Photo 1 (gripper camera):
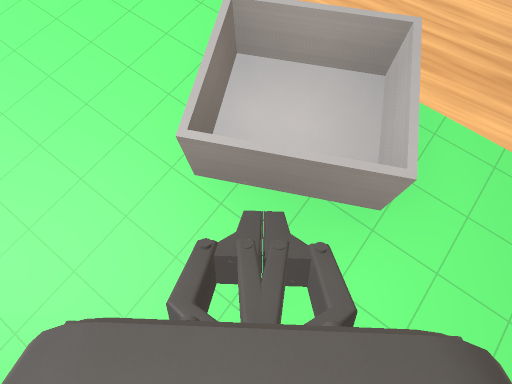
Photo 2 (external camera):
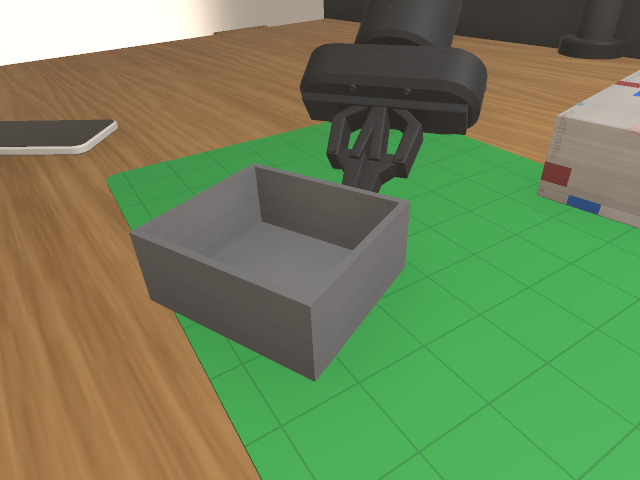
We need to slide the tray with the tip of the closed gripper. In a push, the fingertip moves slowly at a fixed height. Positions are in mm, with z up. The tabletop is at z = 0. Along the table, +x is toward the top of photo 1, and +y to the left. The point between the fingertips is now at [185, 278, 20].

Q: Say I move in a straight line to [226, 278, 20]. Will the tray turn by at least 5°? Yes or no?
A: Yes

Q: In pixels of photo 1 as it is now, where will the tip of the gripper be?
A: [263, 143]

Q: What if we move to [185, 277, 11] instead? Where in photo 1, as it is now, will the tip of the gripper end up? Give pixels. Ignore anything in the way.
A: [265, 229]

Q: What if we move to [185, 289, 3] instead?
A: [242, 233]

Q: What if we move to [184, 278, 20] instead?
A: [263, 226]

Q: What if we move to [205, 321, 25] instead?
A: [169, 179]

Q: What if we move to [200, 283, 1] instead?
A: [254, 207]
